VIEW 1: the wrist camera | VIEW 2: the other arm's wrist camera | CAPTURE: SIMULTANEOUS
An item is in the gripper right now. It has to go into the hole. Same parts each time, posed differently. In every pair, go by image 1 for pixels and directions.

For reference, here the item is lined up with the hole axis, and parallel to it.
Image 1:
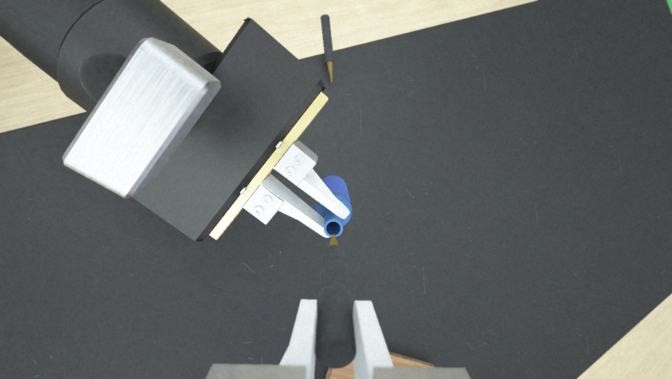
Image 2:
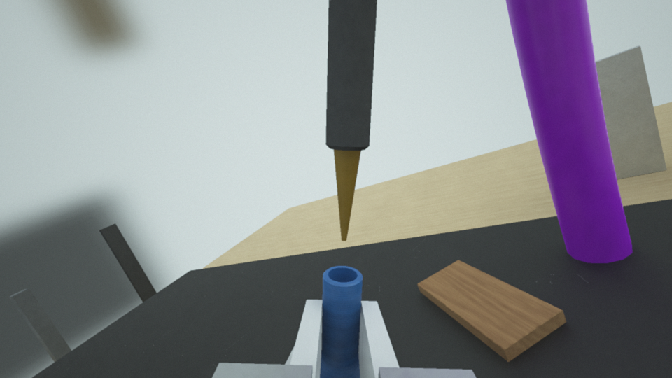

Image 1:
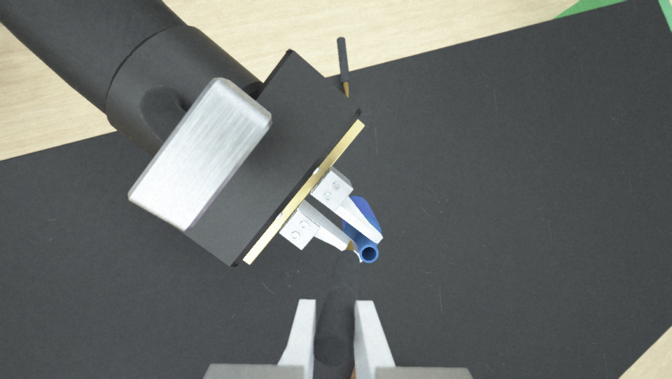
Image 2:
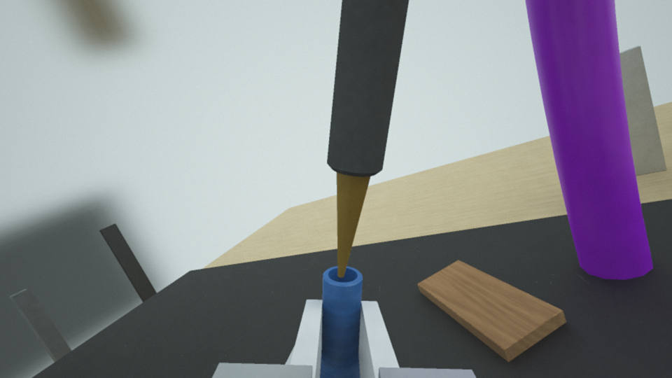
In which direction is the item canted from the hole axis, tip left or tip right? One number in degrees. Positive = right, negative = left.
7
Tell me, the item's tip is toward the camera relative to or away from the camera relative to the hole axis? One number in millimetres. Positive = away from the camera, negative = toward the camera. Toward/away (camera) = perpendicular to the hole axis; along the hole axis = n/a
-12.9
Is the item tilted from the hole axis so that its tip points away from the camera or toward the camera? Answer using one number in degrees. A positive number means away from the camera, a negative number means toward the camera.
2
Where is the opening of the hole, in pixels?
(369, 253)
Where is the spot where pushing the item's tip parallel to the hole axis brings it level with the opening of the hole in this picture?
(350, 236)
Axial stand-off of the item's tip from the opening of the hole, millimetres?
8.1 mm

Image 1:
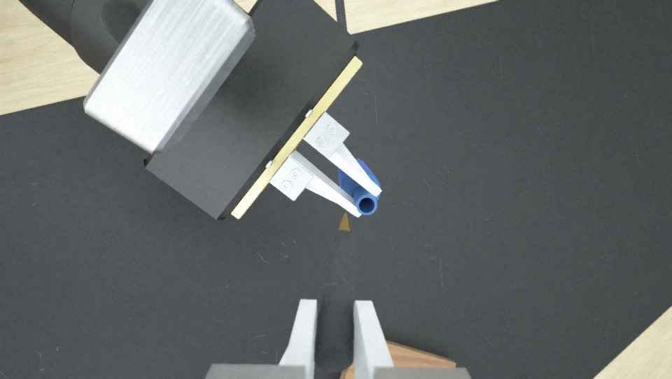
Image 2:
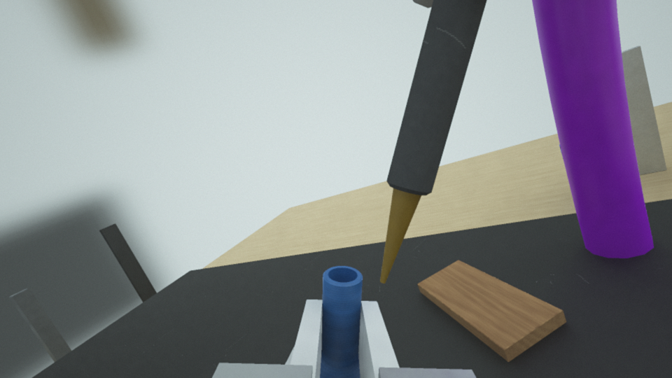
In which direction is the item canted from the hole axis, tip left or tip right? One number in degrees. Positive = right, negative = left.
8
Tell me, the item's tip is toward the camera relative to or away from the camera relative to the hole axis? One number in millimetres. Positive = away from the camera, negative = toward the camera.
0.8
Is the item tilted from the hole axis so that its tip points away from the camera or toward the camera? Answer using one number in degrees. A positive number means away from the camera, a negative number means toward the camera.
-9
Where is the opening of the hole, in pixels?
(366, 205)
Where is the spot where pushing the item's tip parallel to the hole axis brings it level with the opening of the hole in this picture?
(345, 212)
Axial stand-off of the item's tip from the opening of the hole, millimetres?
1.6 mm

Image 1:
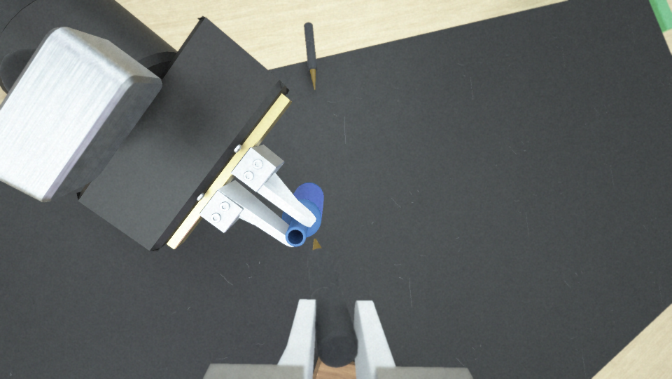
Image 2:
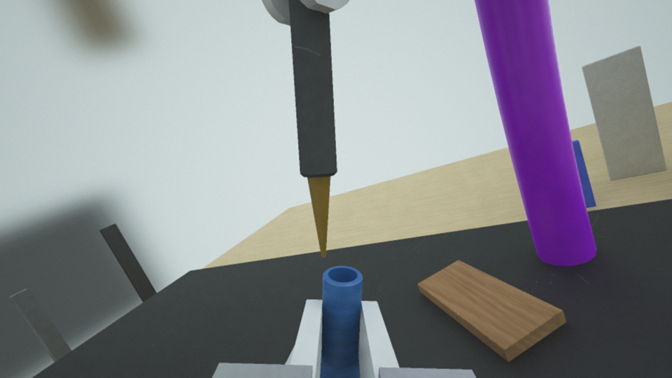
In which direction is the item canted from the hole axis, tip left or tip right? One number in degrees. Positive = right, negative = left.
-7
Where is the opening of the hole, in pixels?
(295, 237)
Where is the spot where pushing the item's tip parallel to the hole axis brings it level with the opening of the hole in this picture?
(315, 239)
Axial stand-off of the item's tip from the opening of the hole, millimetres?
1.1 mm

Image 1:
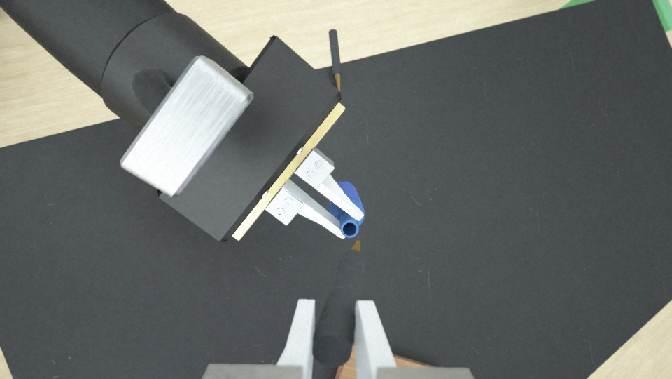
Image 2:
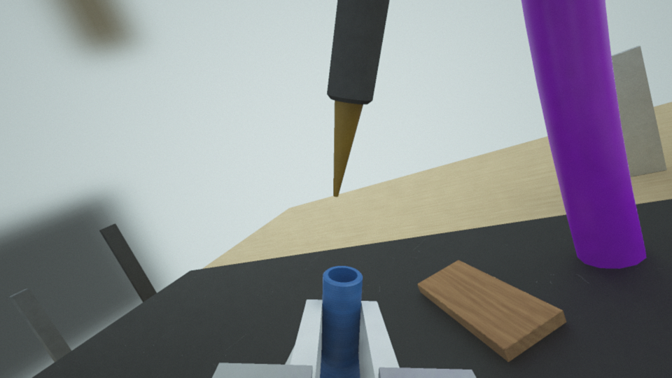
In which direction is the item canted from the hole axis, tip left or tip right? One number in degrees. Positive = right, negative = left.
10
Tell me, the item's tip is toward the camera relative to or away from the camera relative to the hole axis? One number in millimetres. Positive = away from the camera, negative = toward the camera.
-0.1
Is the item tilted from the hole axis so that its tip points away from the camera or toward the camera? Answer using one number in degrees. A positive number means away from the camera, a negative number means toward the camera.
3
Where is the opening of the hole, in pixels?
(349, 229)
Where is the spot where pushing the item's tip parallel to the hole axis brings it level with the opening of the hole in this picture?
(355, 228)
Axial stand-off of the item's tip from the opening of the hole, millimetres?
22.4 mm
